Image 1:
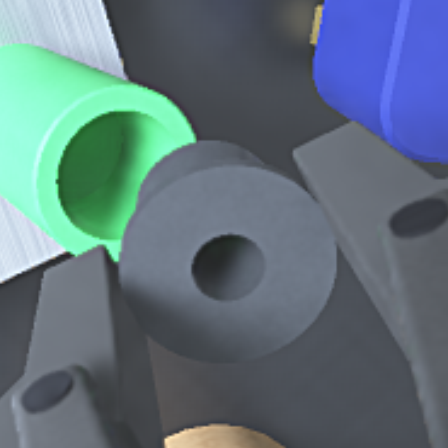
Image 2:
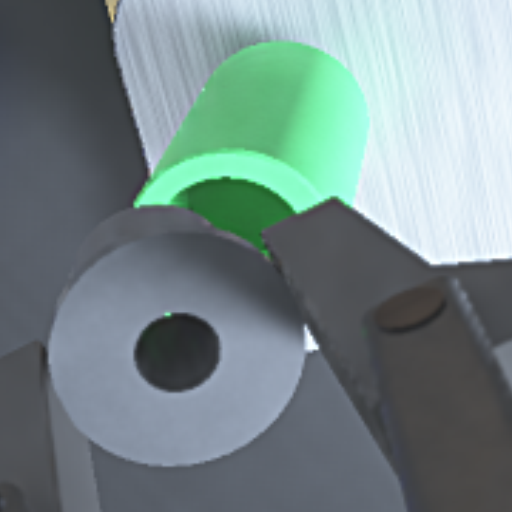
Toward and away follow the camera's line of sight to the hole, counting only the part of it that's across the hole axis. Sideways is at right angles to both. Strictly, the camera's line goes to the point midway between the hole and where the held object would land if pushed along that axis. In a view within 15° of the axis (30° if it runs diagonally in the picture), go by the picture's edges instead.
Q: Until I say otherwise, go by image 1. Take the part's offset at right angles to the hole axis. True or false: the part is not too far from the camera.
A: False
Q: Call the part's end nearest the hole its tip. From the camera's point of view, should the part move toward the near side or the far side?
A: Toward the near side.
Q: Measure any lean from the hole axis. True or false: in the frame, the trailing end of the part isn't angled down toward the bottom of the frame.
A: False
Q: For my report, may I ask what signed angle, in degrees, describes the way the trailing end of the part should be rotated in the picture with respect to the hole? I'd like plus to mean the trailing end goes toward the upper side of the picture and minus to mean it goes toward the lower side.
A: +15°
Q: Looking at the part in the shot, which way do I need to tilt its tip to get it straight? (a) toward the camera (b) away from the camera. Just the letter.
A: a
